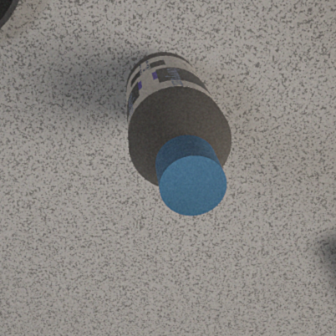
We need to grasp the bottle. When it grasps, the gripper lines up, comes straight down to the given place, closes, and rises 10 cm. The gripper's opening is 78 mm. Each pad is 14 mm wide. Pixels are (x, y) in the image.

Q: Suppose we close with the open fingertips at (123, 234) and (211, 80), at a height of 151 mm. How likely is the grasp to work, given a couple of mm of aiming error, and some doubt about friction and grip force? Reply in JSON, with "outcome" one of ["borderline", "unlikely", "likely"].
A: {"outcome": "borderline"}
